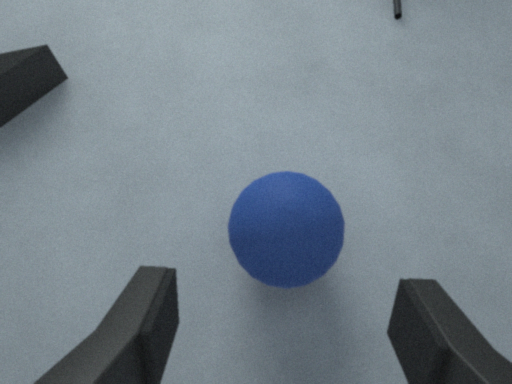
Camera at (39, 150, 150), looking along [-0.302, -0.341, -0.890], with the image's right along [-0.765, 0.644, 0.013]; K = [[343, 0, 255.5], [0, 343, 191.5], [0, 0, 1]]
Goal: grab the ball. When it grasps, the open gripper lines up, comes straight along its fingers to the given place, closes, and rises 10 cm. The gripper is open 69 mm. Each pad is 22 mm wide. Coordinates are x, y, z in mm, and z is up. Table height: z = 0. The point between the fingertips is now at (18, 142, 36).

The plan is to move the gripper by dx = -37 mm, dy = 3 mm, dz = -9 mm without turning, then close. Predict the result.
A finger hits the ball on the way in.
